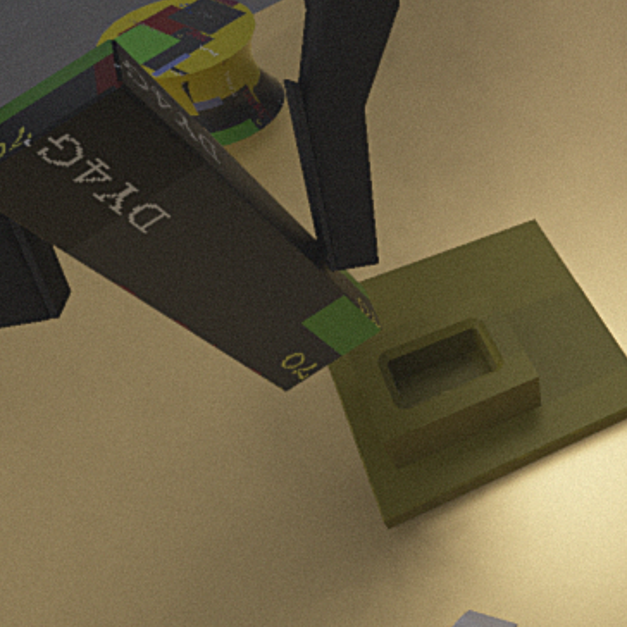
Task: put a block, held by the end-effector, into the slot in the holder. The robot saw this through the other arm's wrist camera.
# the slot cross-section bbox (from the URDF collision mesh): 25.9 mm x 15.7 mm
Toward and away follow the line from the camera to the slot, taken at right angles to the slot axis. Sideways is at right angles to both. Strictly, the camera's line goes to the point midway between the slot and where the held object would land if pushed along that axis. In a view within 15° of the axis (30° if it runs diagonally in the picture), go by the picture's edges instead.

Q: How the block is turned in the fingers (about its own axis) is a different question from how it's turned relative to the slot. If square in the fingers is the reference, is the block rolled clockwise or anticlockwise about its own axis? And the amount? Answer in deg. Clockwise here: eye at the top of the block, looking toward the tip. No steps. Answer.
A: anticlockwise, 1°
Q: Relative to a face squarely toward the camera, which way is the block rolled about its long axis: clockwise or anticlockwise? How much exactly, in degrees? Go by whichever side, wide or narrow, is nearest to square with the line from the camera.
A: clockwise, 21°
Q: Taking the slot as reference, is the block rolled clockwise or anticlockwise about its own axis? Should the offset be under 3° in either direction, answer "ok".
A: ok
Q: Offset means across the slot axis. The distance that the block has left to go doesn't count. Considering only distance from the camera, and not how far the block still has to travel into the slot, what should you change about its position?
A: Move it farther from the camera
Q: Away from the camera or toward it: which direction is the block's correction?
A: Away from the camera.
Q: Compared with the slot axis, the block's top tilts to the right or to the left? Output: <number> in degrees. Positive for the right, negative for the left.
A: -17
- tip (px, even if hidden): (326, 339)
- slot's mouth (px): (440, 361)
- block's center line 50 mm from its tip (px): (121, 174)
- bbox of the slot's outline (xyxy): [383, 321, 497, 404]
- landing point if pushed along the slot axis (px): (360, 399)
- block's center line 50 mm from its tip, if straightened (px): (217, 146)
